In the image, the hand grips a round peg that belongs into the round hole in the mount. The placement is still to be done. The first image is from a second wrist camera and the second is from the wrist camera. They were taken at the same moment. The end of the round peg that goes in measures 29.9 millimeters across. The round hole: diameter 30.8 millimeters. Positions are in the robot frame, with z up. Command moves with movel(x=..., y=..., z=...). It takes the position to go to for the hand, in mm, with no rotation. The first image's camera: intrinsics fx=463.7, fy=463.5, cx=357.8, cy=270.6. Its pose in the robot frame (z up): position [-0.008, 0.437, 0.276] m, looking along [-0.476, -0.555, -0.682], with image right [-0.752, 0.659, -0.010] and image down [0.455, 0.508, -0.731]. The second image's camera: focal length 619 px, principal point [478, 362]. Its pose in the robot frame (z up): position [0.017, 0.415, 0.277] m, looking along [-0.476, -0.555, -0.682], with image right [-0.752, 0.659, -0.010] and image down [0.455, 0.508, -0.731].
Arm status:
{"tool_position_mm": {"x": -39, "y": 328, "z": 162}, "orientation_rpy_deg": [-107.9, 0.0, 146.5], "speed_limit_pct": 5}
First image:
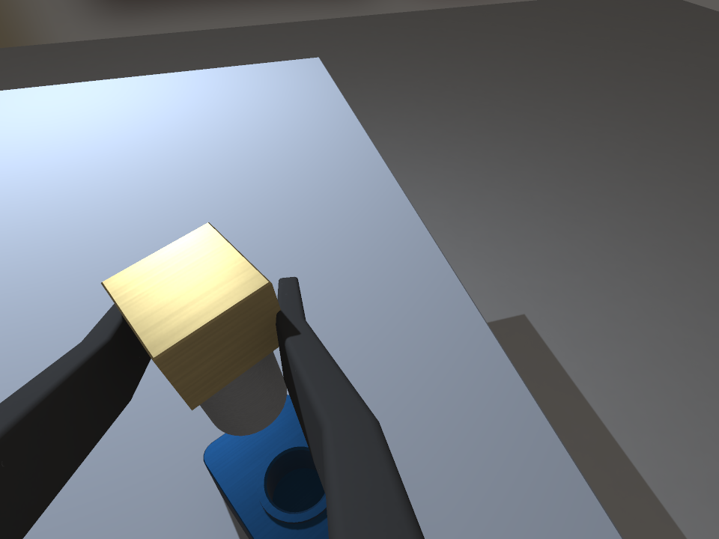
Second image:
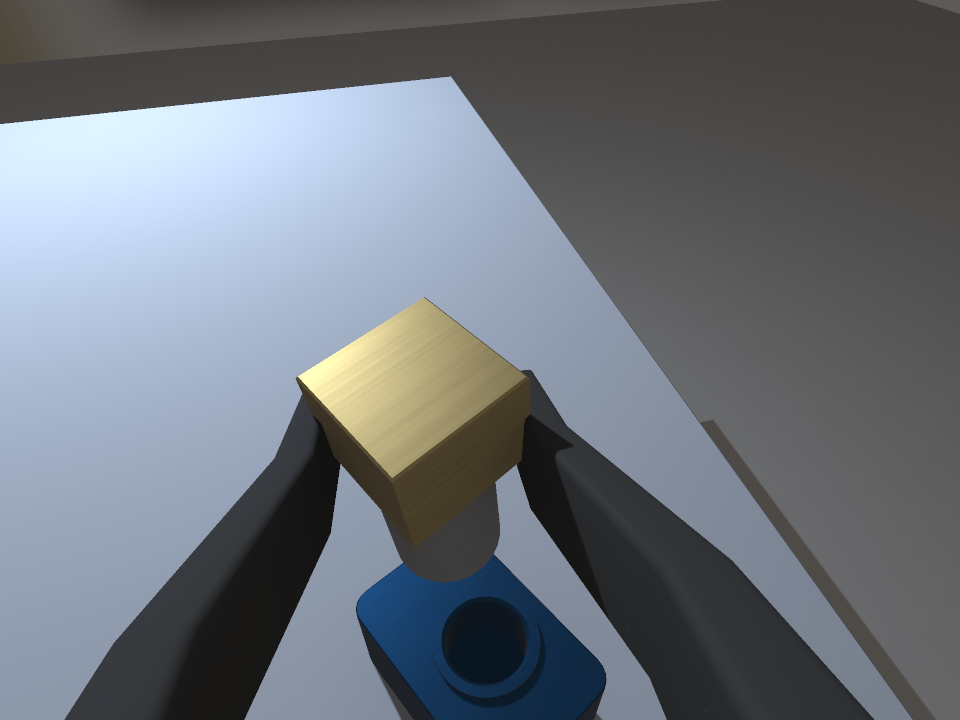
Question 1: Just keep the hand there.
movel(x=-39, y=328, z=162)
